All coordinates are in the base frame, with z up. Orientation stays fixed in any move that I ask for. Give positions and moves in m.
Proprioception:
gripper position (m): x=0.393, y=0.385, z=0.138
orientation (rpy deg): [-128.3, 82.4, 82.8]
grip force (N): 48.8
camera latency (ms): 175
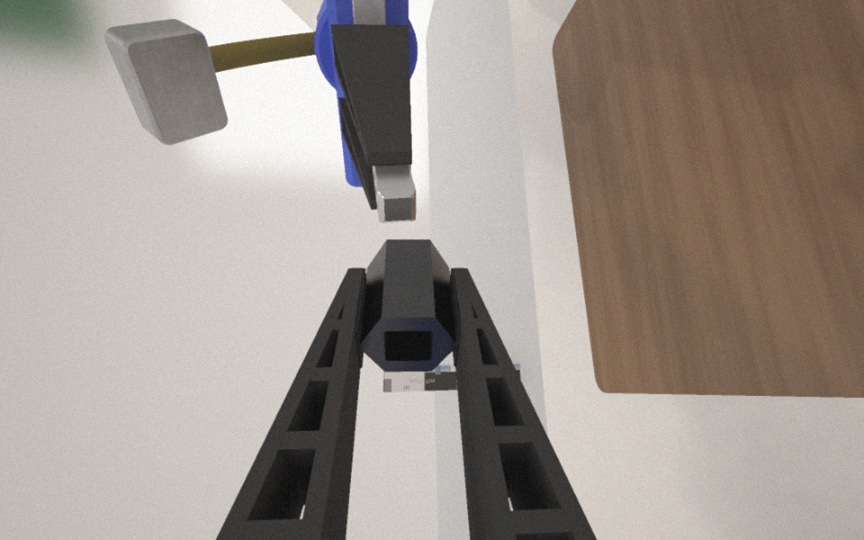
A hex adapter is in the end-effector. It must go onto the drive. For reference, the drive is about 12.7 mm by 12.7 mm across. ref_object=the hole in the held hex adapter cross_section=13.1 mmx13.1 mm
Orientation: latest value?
[-128.3, 82.4, 82.8]
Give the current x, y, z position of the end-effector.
x=0.393, y=0.385, z=0.138
